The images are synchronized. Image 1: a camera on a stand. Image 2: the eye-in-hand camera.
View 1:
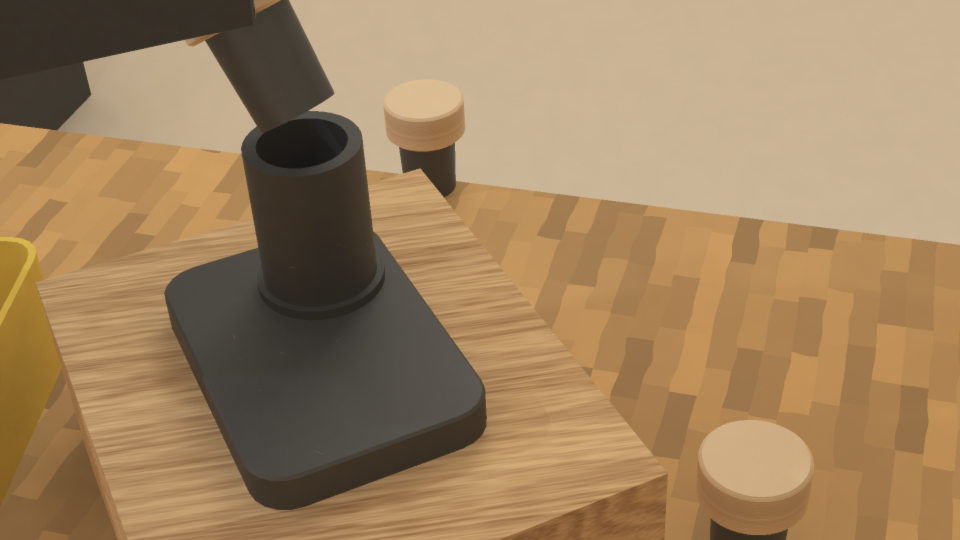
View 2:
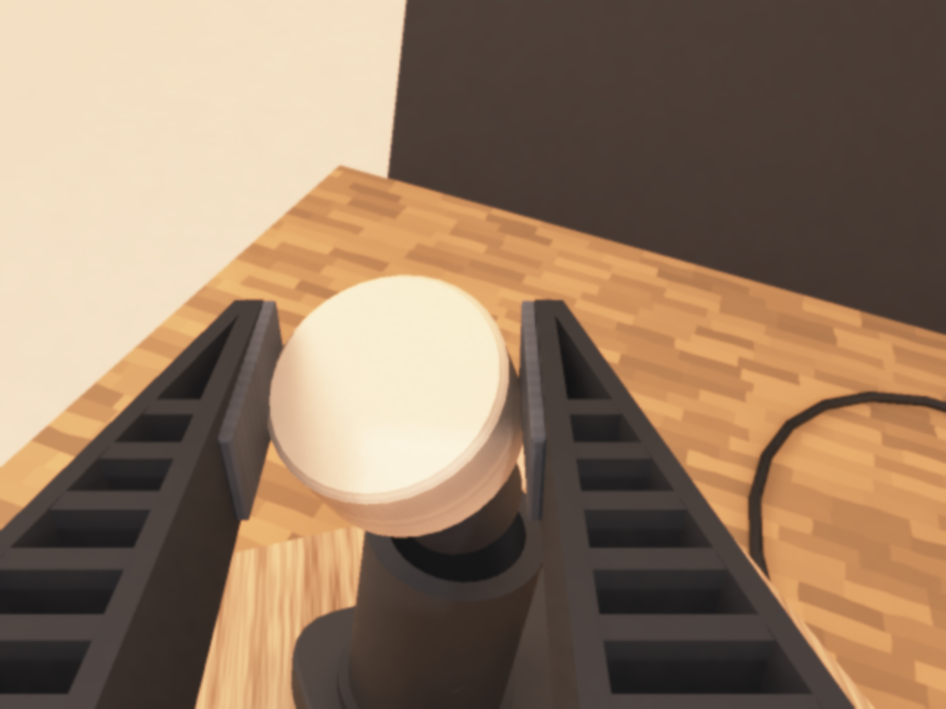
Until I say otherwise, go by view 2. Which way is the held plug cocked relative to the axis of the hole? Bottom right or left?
Right
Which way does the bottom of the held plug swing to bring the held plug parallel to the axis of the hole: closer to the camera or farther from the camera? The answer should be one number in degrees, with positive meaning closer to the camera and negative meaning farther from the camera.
28
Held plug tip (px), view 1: [297, 112]
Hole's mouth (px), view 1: [301, 142]
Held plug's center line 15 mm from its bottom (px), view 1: [269, 60]
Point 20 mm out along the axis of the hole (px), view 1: [292, 76]
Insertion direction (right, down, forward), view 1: [0.05, 0.79, 0.61]
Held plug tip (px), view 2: [459, 490]
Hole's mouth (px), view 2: [457, 526]
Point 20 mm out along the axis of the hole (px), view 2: [474, 441]
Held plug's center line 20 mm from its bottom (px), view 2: [428, 445]
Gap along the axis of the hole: 8.7 mm
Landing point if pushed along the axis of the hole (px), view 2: [452, 525]
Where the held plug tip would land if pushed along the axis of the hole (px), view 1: [301, 140]
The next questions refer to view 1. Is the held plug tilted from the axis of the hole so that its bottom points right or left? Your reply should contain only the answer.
Right
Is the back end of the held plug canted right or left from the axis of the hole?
Left
